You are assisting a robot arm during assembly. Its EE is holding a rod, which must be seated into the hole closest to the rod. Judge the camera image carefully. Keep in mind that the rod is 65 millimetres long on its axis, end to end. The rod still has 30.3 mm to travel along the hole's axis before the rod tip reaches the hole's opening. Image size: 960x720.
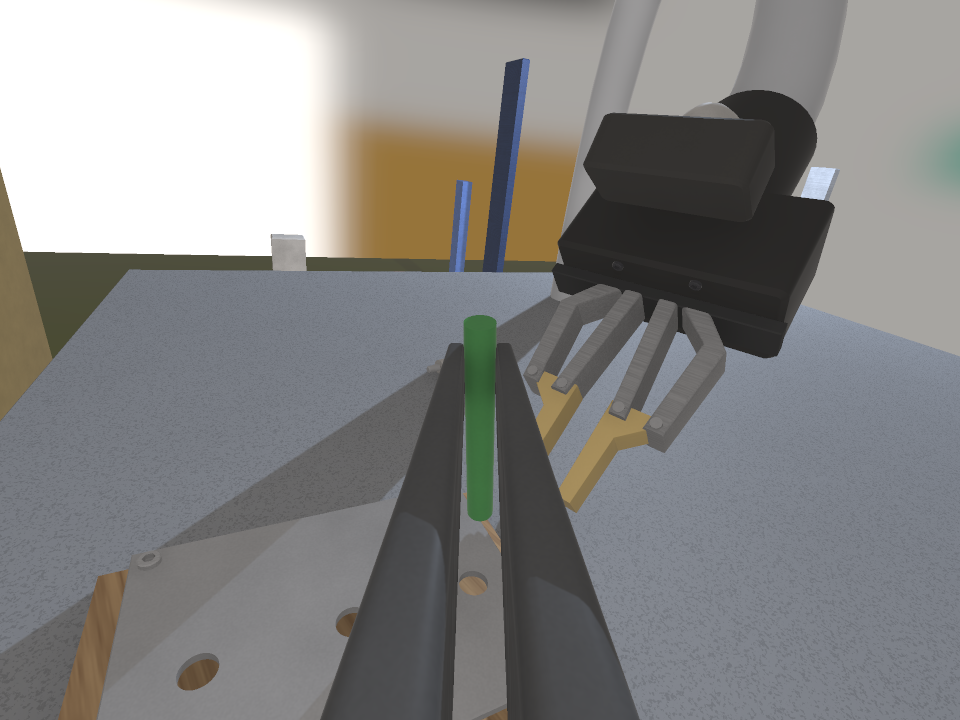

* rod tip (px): (480, 510)
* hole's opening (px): (473, 582)
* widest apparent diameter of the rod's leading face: 25 px
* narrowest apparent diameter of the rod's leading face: 20 px
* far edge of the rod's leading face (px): (481, 500)
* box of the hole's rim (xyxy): [458, 570, 487, 595]
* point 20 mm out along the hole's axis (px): (479, 536)
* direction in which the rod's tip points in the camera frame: [0.00, 0.84, 0.53]
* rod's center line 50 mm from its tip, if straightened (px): (500, 361)
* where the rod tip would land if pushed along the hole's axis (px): (470, 582)
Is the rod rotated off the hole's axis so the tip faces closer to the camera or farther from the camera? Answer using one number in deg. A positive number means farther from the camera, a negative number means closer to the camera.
9
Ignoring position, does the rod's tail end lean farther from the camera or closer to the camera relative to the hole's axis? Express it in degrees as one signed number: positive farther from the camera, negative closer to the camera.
-9
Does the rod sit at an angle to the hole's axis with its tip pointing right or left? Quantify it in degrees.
right, 5 deg
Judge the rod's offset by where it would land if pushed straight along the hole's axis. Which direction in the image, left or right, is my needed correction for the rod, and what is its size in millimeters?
Right, 1 mm
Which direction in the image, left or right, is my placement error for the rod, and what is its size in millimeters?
Left, 1 mm
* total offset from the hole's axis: 0.001 m
